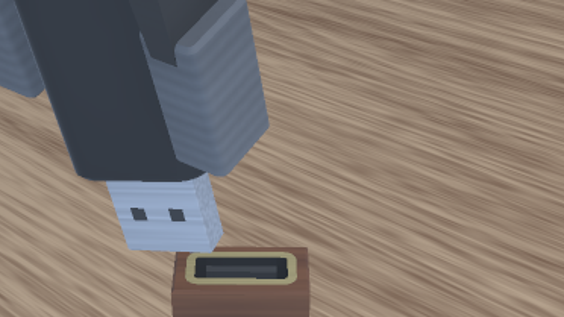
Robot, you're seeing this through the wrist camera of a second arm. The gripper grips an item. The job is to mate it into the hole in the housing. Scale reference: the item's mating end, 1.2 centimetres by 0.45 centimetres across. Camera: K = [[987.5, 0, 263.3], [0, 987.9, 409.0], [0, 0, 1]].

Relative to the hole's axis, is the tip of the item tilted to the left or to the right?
Right
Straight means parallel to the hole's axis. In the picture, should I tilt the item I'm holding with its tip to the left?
Yes
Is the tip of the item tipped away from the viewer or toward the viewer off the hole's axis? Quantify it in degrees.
Toward, 1 degree
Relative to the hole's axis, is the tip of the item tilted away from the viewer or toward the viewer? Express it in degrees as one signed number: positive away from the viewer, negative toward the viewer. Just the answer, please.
-1
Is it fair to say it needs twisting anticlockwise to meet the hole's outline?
Yes
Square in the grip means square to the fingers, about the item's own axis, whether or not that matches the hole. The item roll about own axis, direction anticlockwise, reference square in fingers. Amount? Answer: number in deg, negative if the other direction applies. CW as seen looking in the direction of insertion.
+17
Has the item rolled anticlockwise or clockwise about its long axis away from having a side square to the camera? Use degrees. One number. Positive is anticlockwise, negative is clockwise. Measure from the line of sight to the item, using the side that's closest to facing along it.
-32
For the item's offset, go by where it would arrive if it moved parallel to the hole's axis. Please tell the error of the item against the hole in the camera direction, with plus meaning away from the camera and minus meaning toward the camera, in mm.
-1 mm
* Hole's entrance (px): (241, 267)
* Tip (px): (176, 242)
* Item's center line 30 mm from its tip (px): (107, 13)
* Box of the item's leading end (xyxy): [128, 230, 224, 254]
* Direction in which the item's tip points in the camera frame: [0.19, 0.71, 0.67]
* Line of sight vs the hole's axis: 54 degrees
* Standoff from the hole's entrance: 5 mm
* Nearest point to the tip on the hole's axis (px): (240, 233)
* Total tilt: 11 degrees
